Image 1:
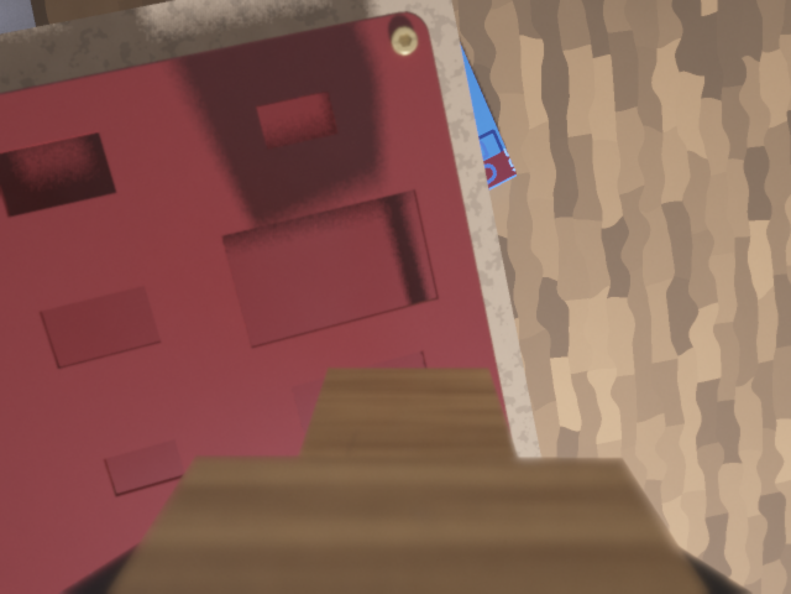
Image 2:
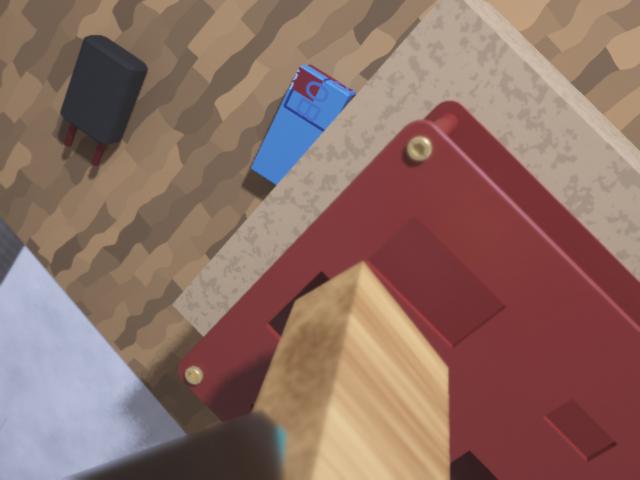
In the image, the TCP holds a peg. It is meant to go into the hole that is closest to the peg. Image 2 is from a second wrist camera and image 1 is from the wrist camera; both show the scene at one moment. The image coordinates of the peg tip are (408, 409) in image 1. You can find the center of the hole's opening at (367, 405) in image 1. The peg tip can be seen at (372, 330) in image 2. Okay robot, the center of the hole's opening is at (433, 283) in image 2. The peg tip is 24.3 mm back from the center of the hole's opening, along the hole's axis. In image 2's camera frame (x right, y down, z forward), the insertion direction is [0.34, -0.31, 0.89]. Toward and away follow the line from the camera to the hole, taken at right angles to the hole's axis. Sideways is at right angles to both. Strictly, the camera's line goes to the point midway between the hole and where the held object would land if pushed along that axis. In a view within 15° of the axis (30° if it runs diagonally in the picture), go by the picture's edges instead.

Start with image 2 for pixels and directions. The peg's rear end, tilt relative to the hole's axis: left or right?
Right
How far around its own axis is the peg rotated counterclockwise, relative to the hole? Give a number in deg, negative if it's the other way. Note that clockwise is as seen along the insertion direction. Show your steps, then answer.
Across its leading end, its midline runs from (344, 345) to (401, 315)
Matched to the hole, that would run from (349, 350) to (396, 310)
So it's rolled about 12° clockwise
Answer: -12
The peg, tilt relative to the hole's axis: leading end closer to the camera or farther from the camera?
Closer
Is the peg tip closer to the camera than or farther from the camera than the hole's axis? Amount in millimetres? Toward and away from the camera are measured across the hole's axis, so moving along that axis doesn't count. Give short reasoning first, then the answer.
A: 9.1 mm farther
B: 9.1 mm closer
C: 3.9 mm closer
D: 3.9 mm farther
Image 2: leading end at (372, 330), hole at (433, 283)
Image 1: leading end at (408, 409), hole at (367, 405)
Let g be the gap along the axis, d the offset away from image 2's camera, and s the offset to the right in image 2
s ≈ -6.4 mm
In image 2 it looks 13.1 mm out along the axis: 0.41 g + 0.91 d + 0.05 s = 13.1
In image 1 it looks 4.0 mm out along the axis: 0.34 g - 0.94 d + 0.09 s = 4.0
Solving: g = 24.1 mm, d = 3.9 mm
Answer: D
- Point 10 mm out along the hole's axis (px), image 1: (375, 421)
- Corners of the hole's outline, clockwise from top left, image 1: (291, 386), (422, 350), (439, 423), (310, 460)
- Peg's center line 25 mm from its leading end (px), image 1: (408, 473)
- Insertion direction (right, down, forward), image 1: [-0.19, -0.16, 0.97]
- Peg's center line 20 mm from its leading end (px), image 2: (360, 401)
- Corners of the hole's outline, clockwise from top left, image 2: (365, 261), (414, 215), (506, 307), (451, 348)
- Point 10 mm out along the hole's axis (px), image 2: (425, 301)
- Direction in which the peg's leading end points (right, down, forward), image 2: [0.17, -0.45, 0.88]
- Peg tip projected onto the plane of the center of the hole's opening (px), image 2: (400, 283)
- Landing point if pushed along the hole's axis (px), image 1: (383, 373)
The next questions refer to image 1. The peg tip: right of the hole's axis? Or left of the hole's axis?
Right
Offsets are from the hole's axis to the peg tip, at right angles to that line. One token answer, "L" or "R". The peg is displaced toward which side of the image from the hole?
R
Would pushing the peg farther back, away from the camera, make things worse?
No
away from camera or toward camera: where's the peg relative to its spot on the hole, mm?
toward camera, 4.1 mm
